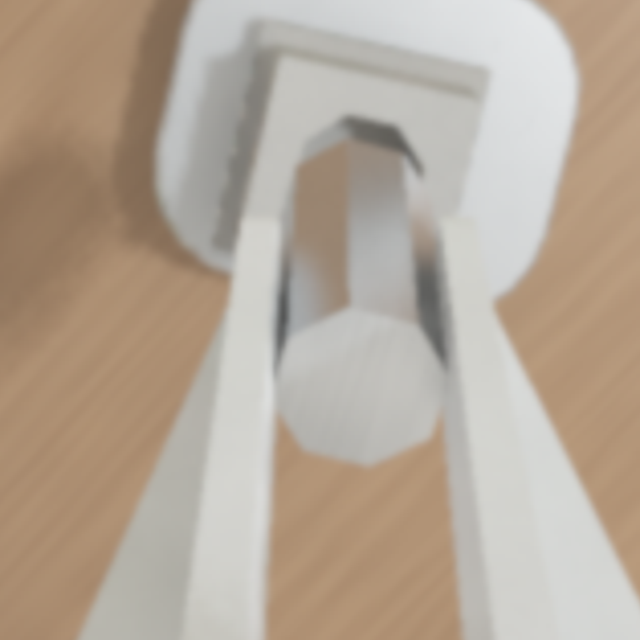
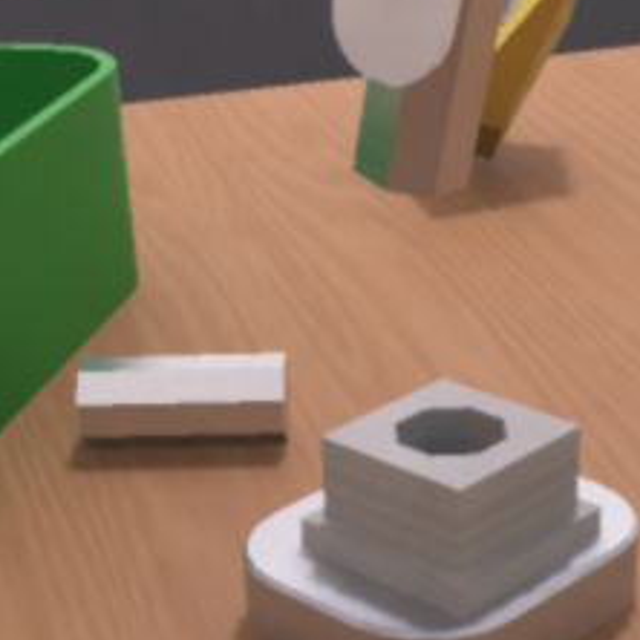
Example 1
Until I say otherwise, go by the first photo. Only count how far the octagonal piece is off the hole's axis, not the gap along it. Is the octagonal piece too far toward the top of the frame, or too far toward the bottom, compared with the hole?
Too far toward the top
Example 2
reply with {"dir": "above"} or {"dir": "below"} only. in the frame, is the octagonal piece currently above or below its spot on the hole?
{"dir": "above"}
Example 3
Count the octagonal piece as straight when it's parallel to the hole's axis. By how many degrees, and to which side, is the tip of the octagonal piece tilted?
3.1° to the right
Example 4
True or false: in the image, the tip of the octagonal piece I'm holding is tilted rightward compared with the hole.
True
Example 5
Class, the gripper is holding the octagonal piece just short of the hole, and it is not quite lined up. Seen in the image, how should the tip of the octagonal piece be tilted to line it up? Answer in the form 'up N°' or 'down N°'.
down 13.6°
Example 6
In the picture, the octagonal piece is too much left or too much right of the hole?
Too much left
